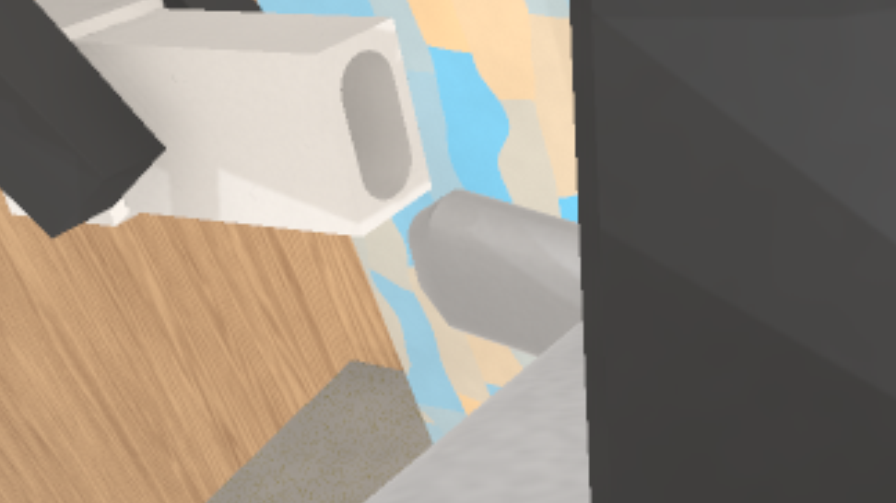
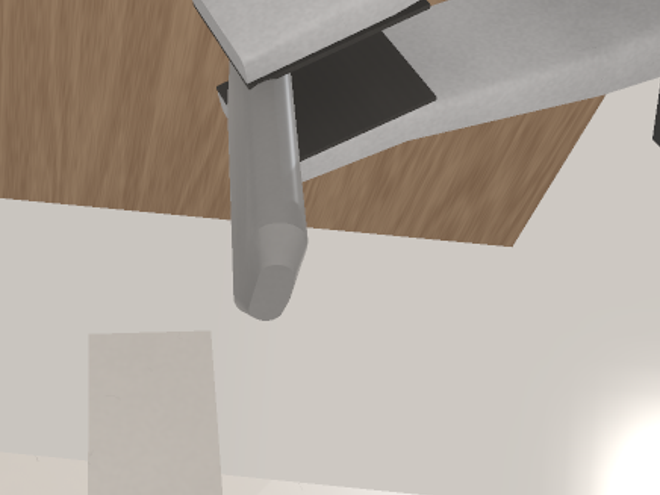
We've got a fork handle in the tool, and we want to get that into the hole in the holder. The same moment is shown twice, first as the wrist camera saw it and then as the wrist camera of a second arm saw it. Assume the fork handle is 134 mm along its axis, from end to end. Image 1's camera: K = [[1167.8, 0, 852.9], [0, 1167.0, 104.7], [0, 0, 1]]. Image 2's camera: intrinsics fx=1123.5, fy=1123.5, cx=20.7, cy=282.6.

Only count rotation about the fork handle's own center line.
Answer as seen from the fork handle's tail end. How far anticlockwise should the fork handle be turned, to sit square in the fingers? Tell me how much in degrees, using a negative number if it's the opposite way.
-22
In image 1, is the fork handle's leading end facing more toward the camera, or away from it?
Away
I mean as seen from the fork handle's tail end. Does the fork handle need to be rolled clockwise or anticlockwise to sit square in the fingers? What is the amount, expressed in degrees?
22 degrees clockwise
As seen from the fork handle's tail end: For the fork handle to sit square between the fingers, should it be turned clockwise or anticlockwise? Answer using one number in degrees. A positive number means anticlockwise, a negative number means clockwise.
-22
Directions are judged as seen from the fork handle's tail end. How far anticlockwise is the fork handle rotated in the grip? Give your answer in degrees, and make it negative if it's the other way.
22
